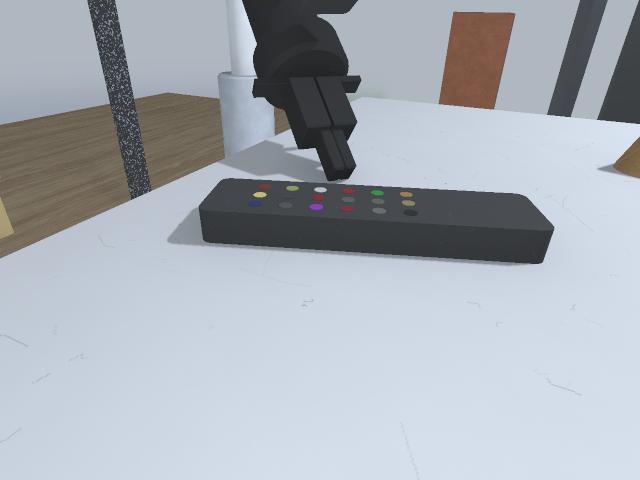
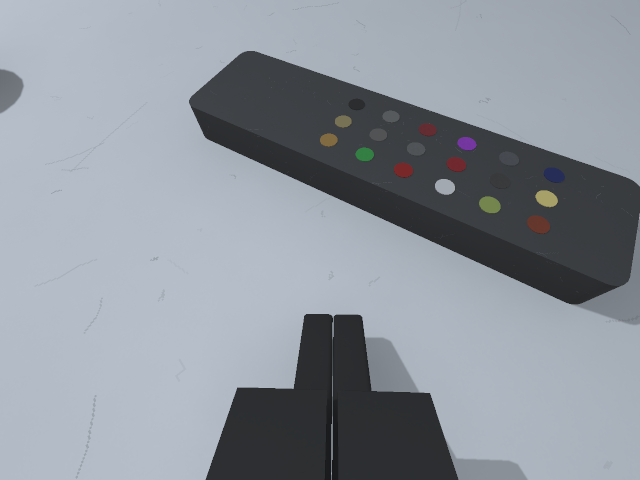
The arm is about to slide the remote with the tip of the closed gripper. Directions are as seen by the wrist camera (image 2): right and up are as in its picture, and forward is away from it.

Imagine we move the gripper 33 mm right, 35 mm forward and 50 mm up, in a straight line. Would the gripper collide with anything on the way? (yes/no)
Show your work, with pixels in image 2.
Path of the gripper's tip: [332, 333] to [406, 195]
Height above the table: 6 mm to -2 mm
After 3 mm, a finger hits the table at [341, 348].
Answer: yes

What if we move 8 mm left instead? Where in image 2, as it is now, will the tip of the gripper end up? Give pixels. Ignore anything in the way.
[307, 333]
